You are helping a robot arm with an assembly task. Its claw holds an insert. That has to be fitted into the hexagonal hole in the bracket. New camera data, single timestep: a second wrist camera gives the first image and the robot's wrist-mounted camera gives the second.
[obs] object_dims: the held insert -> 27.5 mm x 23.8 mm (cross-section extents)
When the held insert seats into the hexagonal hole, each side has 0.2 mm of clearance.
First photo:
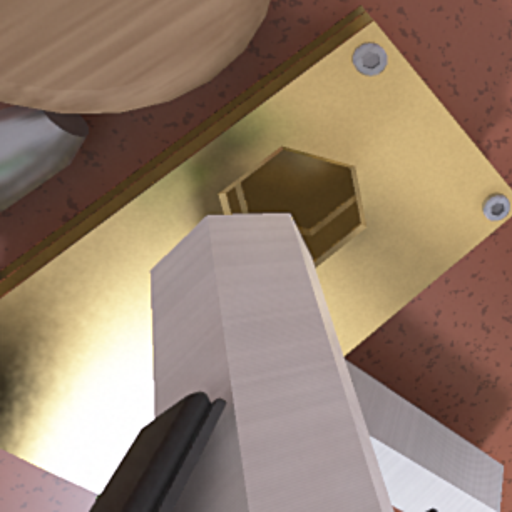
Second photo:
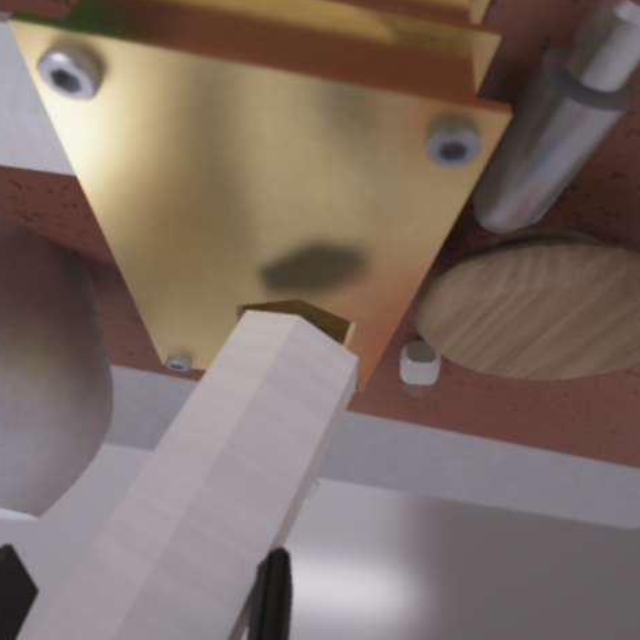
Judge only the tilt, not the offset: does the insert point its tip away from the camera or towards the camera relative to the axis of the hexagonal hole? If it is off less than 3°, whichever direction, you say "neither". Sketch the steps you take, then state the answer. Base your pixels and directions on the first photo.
Tip at (237, 263)
30 mm back along its center line: (263, 400)
If it were straight, that would be at (213, 375)
The difference has a component of 38.2 px away from the camera
At about 5.74 px/mm, that's 38.2 / 5.74 = 6.7 mm
Its rear end leans asin(6.7 / 30) = 13° that way, so its tip points towards the camera
Answer: towards
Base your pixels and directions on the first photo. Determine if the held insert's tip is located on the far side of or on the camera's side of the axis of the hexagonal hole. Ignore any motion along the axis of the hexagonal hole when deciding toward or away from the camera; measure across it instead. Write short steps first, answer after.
The first photo: tip at (237, 263), hexagonal hole at (297, 211)
The second photo: tip at (302, 349), hexagonal hole at (294, 329)
Let g be the gap along the axis, d the offset away from the first photo's camera, and s the offset to the right in the first photo
s ≈ -9.5 mm
In the first photo it looks 9.4 mm out along the axis: 0.44 g + 0.89 d + 0.08 s = 9.4
In the second photo it looks 3.6 mm out along the axis: 0.92 g - 0.29 d + 0.27 s = 3.6
Solving: g = 8.9 mm, d = 7.0 mm
Answer: far side
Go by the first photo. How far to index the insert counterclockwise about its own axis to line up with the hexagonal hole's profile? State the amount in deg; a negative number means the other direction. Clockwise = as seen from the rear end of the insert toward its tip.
-8
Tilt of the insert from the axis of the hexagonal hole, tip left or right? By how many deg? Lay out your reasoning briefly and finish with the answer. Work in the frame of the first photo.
Tip at (237, 263)
30 mm back along its center line: (263, 400)
If it were straight, that would be at (213, 375)
The difference has a component of 53.9 px right
At about 7.69 px/mm, that's 53.9 / 7.69 = 7.0 mm
Its rear end leans asin(7.0 / 30) = 13° that way, so its tip points left
Answer: 13° left
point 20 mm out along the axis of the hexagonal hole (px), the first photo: (295, 261)
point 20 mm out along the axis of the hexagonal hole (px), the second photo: (279, 419)
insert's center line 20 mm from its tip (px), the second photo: (250, 444)
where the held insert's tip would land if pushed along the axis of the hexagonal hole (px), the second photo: (309, 308)
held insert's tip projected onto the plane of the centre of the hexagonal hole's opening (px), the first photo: (242, 240)
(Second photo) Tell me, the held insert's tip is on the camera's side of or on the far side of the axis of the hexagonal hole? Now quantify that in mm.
11.5 mm to the camera's side
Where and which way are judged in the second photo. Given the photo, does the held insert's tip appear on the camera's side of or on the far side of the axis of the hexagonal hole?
camera's side
